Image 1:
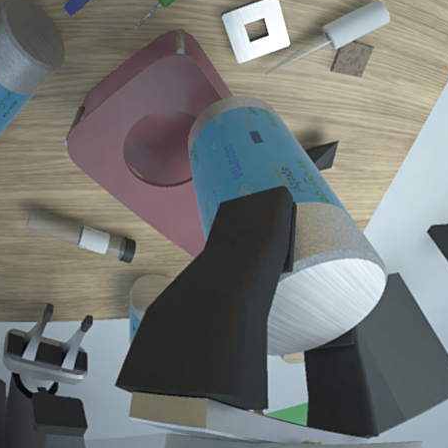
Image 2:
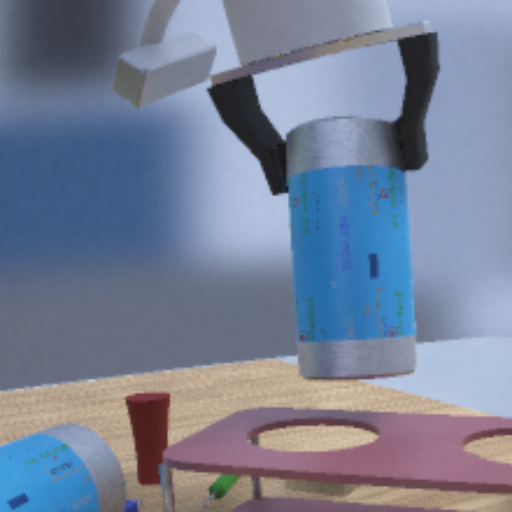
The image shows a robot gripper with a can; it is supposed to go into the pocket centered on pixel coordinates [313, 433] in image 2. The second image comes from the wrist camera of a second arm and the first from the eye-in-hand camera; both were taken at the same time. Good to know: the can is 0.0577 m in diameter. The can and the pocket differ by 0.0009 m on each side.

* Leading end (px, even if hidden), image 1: (236, 140)
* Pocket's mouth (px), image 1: (168, 151)
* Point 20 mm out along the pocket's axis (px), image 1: (168, 170)
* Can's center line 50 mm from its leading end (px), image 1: (257, 189)
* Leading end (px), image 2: (358, 374)
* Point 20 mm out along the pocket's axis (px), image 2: (311, 388)
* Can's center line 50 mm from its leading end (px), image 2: (352, 272)
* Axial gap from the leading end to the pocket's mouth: 19 mm
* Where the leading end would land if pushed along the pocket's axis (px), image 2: (358, 412)
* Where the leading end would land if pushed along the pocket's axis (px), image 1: (231, 124)

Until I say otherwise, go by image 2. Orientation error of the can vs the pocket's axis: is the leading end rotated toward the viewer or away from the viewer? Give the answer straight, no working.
Toward

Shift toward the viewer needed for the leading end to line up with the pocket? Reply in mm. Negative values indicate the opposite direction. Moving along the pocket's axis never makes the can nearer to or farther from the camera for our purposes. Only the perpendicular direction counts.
39

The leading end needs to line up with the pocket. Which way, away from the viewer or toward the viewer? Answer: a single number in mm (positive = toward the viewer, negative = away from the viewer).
39

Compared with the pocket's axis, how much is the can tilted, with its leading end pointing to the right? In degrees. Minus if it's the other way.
2.2

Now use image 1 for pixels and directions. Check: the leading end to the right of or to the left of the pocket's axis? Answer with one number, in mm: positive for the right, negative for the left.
43

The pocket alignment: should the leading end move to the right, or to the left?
Left
